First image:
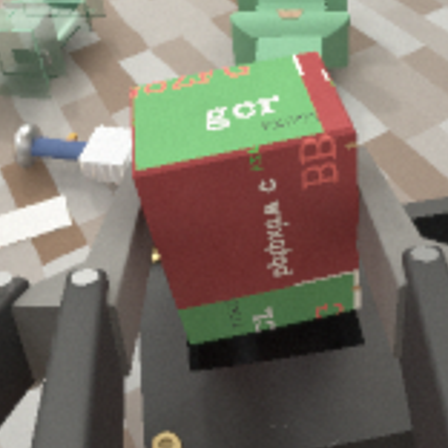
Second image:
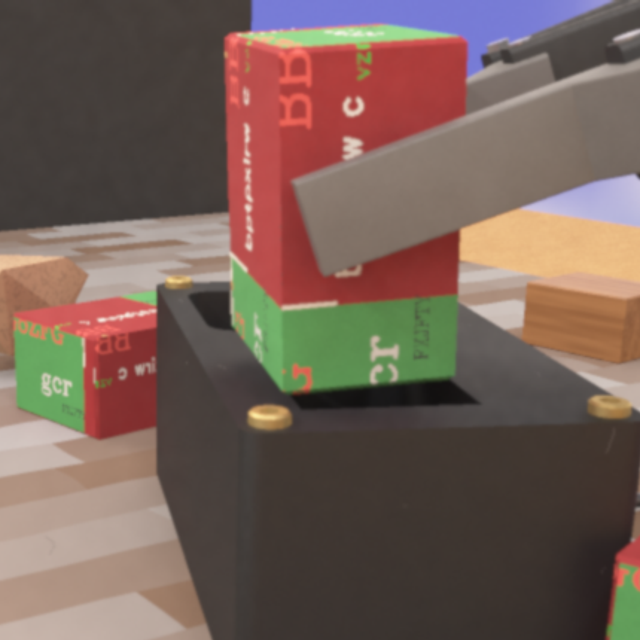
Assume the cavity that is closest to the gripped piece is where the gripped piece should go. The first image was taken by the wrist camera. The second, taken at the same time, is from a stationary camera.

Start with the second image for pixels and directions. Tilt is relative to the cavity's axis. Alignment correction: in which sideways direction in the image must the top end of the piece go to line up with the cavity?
Right

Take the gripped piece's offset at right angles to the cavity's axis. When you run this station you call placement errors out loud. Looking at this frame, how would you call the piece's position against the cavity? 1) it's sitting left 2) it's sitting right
1

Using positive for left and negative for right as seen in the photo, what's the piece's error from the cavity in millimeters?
+4.6 mm

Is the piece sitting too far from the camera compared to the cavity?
No

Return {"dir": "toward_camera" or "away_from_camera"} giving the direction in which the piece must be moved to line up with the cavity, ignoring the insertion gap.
{"dir": "away_from_camera"}

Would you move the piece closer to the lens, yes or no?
No

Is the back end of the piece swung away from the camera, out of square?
No

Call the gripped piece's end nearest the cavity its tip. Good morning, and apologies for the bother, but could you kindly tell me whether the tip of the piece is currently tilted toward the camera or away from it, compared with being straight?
Away

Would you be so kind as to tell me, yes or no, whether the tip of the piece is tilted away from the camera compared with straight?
Yes
